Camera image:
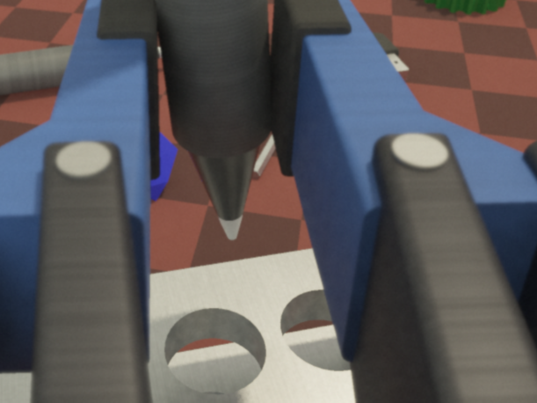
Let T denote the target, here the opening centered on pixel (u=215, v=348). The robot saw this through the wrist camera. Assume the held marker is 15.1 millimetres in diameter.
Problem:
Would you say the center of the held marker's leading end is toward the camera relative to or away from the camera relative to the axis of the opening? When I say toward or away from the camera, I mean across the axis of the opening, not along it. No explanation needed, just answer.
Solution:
Away

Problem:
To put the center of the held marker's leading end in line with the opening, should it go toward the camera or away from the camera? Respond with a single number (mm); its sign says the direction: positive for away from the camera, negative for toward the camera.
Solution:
-11.8

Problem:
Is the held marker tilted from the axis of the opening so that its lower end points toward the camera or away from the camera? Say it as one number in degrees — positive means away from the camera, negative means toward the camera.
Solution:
4

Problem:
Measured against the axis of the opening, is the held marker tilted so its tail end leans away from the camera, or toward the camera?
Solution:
Toward

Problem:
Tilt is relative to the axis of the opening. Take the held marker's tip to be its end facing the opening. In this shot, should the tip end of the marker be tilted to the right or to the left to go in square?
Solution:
It should be tilted to the left.
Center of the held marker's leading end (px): (232, 236)
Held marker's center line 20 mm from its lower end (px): (223, 147)
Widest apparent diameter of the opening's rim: 102 px
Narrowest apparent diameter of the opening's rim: 86 px
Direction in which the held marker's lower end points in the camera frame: [0.11, 0.81, 0.57]
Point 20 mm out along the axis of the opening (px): (217, 261)
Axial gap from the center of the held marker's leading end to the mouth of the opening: 13.8 mm
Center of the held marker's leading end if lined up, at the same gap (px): (216, 290)
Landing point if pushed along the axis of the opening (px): (229, 293)
